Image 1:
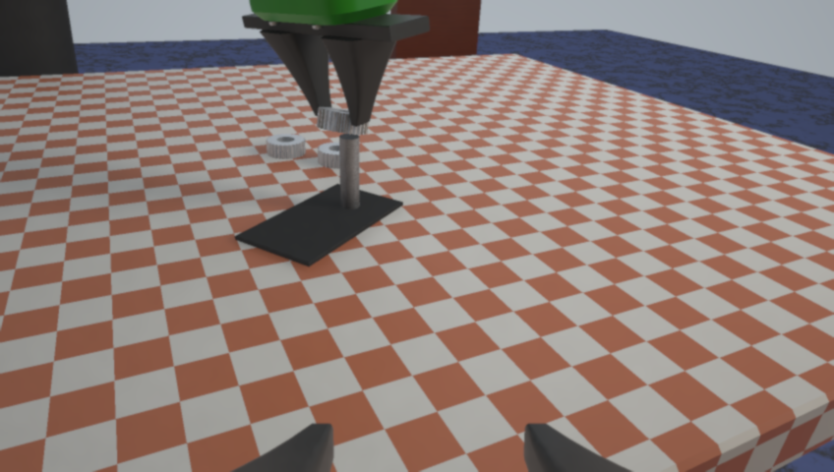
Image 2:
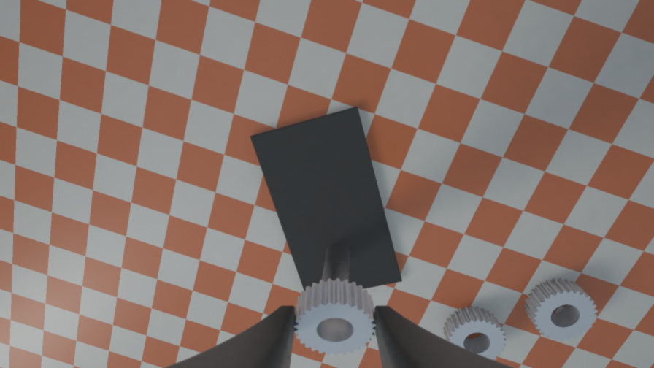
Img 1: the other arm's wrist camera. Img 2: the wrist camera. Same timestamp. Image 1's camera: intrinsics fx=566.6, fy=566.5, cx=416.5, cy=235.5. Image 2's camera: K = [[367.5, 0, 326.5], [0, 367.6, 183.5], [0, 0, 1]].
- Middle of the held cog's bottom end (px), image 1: (342, 130)
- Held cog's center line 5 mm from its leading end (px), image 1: (343, 119)
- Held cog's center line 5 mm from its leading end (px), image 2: (335, 318)
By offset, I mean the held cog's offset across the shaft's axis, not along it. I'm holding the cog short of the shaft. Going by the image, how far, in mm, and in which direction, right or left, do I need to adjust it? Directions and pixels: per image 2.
1 mm, left
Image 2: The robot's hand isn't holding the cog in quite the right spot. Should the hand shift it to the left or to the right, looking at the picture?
It should shift it to the left.
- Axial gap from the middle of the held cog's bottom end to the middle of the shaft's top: 4 mm
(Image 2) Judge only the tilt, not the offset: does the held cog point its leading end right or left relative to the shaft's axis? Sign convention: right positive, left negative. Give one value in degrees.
-4.8
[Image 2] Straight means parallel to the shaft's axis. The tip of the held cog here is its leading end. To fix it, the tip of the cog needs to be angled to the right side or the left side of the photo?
It needs to be angled to the right side.
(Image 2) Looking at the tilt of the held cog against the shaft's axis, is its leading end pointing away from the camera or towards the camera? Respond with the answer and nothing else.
Towards
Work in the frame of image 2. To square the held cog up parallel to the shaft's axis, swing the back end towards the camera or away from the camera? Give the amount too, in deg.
Towards, 12.5°
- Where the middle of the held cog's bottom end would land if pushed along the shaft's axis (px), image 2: (335, 298)
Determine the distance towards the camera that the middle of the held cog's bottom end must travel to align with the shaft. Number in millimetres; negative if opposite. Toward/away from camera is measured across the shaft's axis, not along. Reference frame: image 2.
-4
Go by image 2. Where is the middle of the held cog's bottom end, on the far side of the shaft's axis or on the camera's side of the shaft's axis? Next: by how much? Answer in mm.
Camera's side, 4 mm
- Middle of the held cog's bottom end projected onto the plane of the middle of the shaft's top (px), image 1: (342, 137)
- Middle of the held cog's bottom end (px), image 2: (334, 305)
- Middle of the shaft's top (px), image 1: (349, 136)
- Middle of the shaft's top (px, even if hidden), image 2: (332, 307)
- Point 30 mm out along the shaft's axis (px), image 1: (348, 75)
